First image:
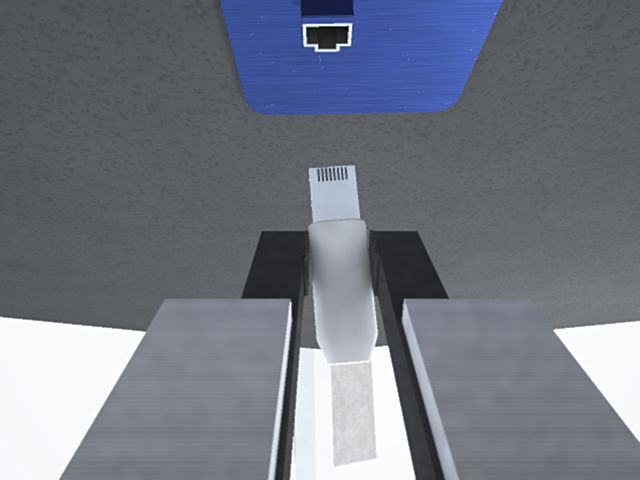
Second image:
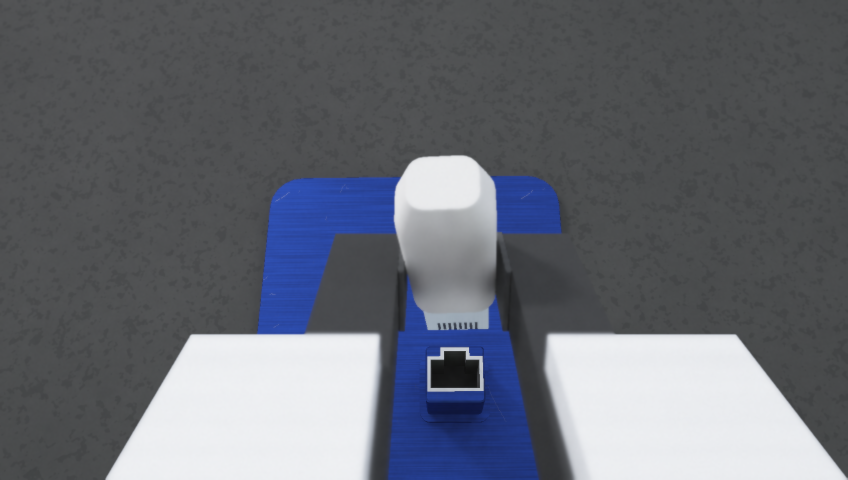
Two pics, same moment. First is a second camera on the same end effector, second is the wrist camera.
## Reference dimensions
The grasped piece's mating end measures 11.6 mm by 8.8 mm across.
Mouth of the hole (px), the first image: (327, 35)
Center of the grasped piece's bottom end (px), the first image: (331, 171)
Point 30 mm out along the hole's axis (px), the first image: (330, 126)
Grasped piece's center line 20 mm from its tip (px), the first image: (338, 245)
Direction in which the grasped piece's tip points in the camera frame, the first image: [-0.08, -0.96, 0.28]
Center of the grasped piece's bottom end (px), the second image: (457, 313)
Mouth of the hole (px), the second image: (455, 373)
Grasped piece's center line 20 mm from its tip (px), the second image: (452, 271)
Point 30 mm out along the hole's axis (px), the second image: (457, 338)
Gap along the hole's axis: 43 mm
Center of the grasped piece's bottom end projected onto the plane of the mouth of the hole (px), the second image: (455, 368)
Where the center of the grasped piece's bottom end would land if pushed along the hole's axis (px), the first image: (327, 38)

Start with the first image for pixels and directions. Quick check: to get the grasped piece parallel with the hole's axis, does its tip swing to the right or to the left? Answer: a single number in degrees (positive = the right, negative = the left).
+3

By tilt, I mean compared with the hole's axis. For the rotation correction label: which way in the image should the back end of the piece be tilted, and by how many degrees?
Left, 3°

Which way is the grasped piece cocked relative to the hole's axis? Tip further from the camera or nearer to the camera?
Nearer

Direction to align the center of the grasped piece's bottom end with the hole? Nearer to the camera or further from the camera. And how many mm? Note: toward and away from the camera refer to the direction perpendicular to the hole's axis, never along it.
1 mm nearer

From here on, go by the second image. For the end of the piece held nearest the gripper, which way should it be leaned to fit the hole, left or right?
right
